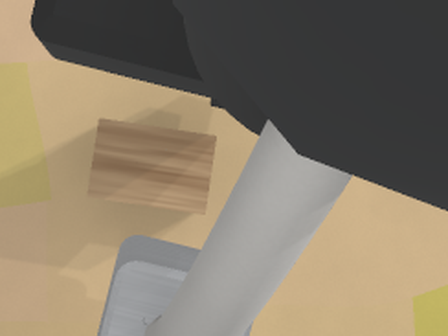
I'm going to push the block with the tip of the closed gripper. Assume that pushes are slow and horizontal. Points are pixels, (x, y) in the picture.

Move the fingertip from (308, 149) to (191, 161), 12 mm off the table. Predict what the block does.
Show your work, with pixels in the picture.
In the picture, it goes mostly left.
The center of mass is at (151, 166).
The push's line passes through the center of mass.
Pushing left, through the center of mass, slides it with almost no turn.
Answer: It slides along with almost no turn.
